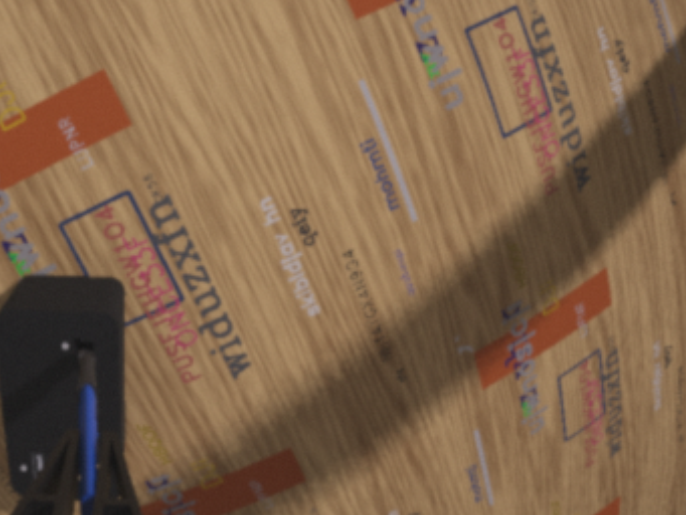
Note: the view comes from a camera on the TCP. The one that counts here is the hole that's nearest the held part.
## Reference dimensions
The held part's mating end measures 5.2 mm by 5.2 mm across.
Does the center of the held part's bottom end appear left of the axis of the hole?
no

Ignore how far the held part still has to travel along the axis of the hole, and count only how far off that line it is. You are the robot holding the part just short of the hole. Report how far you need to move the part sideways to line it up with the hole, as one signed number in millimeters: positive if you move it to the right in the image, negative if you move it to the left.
-2 mm

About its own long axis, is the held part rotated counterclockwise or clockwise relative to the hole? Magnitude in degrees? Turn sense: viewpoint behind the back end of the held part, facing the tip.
Can't tell exactly from this view: somewhere between 9.0 degrees clockwise and 24.0 degrees counterclockwise. A closer look or another angle would help.

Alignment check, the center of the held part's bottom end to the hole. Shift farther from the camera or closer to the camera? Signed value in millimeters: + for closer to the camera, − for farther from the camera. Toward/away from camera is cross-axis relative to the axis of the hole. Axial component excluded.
1

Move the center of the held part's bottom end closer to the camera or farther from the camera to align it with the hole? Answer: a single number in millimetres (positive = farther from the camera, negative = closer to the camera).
-1

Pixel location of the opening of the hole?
[83, 346]

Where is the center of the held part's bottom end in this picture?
[87, 353]

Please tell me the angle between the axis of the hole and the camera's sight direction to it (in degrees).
26.5 degrees

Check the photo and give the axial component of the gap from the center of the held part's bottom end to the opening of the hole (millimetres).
1 mm

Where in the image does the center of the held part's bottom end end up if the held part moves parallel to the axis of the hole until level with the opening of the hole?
[87, 351]
